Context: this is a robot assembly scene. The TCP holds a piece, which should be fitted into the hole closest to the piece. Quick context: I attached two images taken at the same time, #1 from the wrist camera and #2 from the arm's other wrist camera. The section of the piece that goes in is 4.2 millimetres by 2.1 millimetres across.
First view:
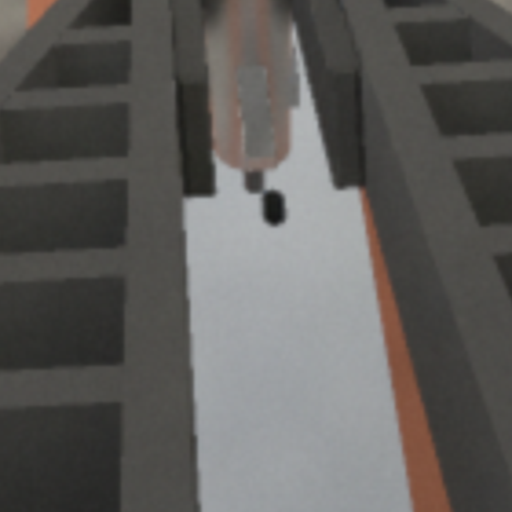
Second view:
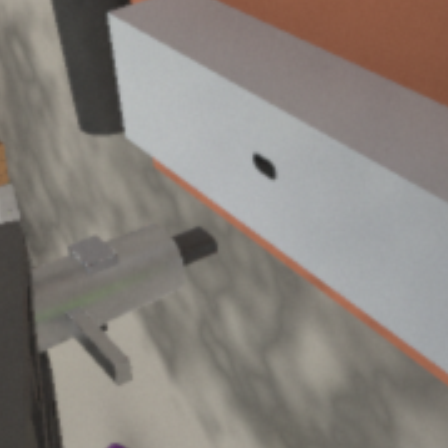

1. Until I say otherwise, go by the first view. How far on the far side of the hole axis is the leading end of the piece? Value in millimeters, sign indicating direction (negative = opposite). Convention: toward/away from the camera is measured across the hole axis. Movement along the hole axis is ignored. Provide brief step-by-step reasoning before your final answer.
The first view: tip at (253, 177), hole at (273, 207)
The second view: tip at (207, 239), hole at (264, 166)
Let g be the gap along the axis, d the offset away from the first view's camera, and s the offset to the right in the first view
s ≈ -1.8 mm
In the first view it looks 2.7 mm out along the axis: 0.63 g + 0.77 d + 0.01 s = 2.7
In the second view it looks 8.3 mm out along the axis: 0.88 g + 0.37 d - 0.29 s = 8.3
Solving: g = 11.2 mm, d = -5.6 mm
=> -5.6
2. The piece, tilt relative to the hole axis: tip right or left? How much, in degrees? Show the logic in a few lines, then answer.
Tip at (253, 177)
20 mm back along its center line: (246, 22)
If it were straight, that would be at (246, 22)
The difference has a component of 0.0 px left
At about 11.62 px/mm, that's 0.0 / 11.62 = 0.0 mm
Its rear end leans asin(0.0 / 20) = 0° that way
=> 0°
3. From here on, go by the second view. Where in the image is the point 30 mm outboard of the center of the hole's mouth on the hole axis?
(22, 263)
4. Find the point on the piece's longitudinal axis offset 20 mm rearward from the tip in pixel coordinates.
(37, 309)
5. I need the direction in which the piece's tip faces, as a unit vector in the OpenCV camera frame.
[0.90, -0.33, 0.29]
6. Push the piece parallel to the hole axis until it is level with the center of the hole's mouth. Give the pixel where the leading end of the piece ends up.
(296, 202)
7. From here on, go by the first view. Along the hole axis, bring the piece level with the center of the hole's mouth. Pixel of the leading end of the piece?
(257, 254)
